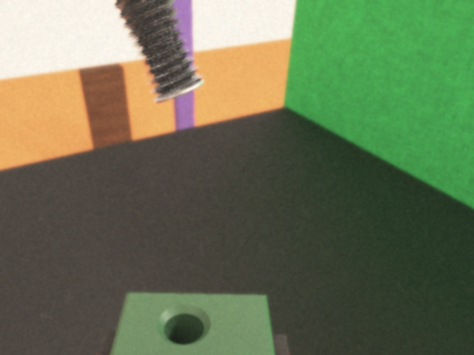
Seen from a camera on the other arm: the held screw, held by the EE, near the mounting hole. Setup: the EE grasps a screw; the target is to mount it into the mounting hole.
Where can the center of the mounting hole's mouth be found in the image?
[183, 323]
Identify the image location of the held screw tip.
[180, 93]
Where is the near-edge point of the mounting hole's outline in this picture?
[184, 340]
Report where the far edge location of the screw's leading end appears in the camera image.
[181, 90]
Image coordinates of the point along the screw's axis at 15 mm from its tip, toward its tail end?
[151, 20]
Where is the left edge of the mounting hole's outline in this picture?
[163, 325]
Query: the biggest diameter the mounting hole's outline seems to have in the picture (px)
41 px
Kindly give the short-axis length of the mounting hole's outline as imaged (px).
31 px
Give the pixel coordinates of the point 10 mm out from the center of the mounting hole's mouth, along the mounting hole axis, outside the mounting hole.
[182, 300]
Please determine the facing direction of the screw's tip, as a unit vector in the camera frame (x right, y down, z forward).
[0.36, 0.84, 0.40]
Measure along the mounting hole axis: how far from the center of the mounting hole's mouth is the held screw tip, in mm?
68.6 mm
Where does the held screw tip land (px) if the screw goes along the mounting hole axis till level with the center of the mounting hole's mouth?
[187, 315]
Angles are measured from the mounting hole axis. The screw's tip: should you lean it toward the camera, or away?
away
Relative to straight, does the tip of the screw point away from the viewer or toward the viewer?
toward
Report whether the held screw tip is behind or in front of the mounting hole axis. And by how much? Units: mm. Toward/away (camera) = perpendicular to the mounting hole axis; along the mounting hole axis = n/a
behind, 3.2 mm
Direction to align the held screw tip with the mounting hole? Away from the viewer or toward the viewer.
toward
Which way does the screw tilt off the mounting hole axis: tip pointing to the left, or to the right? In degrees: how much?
right, 20 deg
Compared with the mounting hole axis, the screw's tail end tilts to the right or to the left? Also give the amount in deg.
left, 20 deg
